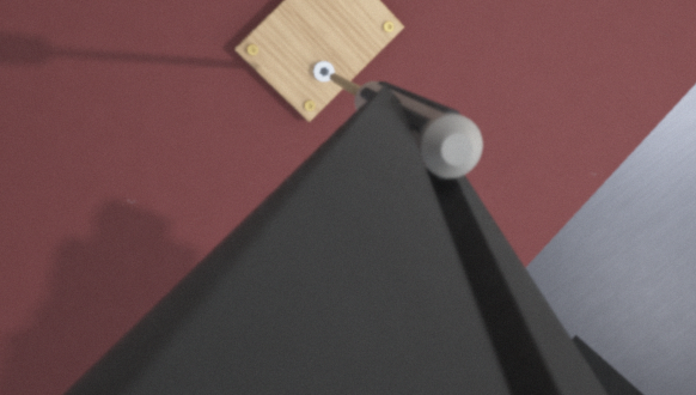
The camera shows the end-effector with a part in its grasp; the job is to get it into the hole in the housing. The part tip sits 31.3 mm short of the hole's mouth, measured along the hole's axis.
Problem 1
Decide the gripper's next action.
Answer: It's lined up and straight, so slide it straight in.
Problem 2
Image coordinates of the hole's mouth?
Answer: [324, 71]
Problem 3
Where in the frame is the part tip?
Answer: [333, 77]
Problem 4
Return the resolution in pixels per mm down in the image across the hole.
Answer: 2.2
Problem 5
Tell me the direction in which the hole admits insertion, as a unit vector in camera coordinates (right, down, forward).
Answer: [-0.23, -0.17, 0.96]
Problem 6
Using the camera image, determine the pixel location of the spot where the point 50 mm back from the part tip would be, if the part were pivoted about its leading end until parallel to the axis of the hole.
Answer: [353, 89]
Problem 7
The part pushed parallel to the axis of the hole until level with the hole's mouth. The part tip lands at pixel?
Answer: [324, 71]
